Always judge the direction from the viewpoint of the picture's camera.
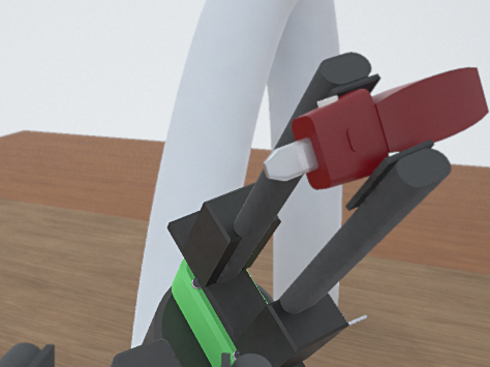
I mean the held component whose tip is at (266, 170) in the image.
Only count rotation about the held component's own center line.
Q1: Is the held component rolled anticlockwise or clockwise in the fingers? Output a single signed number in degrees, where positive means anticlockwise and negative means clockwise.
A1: -29
